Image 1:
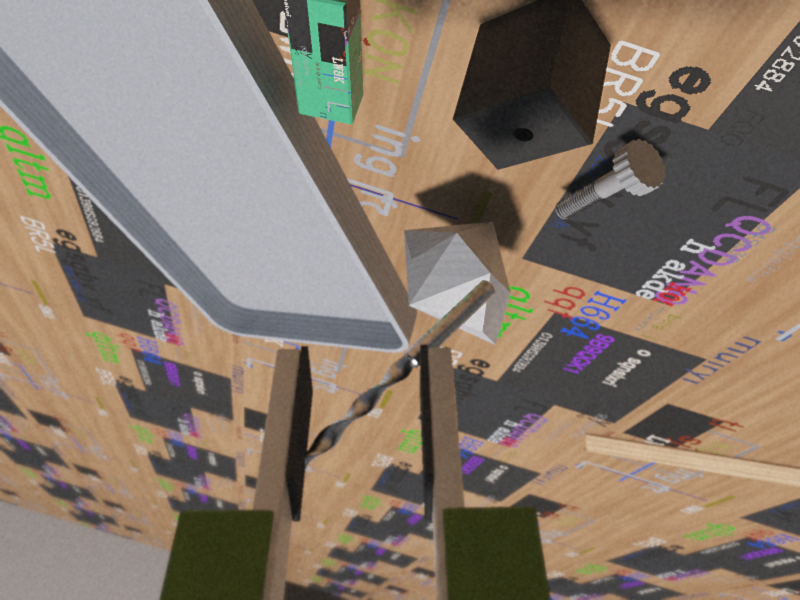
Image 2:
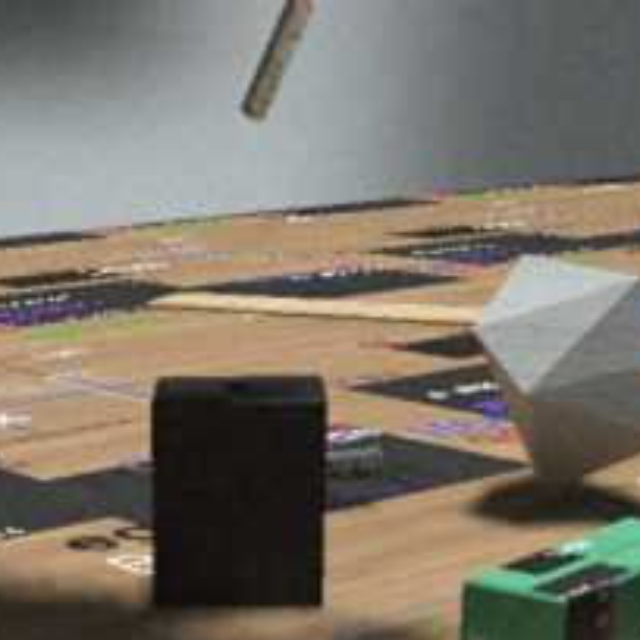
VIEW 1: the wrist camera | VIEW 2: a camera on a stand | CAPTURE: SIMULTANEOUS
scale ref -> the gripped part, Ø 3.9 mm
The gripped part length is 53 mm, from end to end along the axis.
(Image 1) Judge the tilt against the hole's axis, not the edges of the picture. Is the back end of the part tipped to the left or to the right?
left

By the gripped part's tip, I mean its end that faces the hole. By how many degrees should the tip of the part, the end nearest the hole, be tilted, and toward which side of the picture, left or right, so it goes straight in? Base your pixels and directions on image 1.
30° to the left

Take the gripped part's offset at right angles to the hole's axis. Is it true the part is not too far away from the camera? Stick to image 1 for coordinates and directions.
No

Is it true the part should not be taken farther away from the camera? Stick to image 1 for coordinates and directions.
Yes

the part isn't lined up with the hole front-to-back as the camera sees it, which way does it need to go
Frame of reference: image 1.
forward, toward the camera
